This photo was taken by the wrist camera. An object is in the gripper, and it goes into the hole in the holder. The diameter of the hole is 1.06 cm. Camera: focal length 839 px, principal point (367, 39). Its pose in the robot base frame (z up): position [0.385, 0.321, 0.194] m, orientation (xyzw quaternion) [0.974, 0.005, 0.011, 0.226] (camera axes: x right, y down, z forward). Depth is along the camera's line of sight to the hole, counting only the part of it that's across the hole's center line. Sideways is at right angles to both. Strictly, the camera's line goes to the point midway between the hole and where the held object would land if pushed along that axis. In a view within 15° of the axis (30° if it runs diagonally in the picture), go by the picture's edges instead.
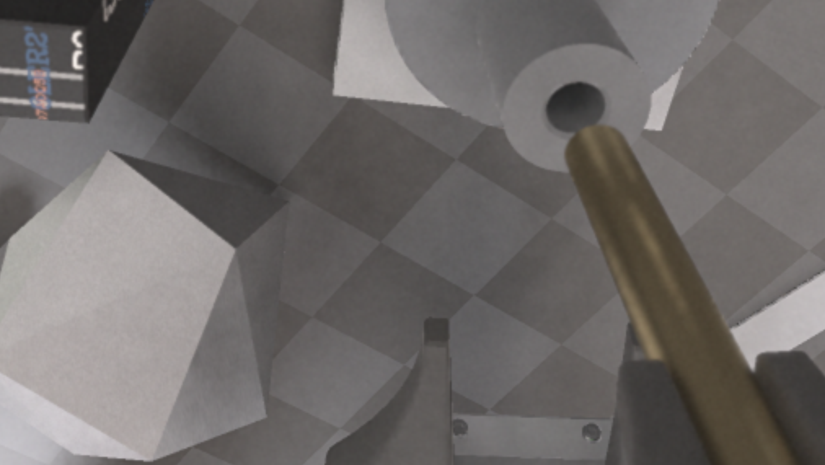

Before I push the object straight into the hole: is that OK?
Yes. It's lined up and straight, so guide it straight in.

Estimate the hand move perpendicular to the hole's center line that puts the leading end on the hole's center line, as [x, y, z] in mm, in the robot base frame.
[0.0, 0.0, 0.0]

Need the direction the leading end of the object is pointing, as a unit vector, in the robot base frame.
[0.00, 0.00, -1.00]

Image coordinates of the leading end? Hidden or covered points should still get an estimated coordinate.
(596, 151)

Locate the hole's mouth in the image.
(576, 110)

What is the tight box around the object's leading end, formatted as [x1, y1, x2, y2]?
[564, 124, 627, 178]

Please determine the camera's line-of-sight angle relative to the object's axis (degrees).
37

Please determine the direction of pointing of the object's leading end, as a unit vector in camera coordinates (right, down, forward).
[-0.02, -0.44, 0.90]

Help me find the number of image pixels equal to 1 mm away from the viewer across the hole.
4.7

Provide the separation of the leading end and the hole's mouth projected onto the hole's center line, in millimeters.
13.1

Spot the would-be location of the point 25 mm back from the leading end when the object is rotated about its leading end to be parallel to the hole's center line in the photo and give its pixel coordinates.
(644, 254)

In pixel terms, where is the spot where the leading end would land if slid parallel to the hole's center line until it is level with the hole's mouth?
(576, 110)

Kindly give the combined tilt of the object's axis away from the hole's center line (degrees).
0
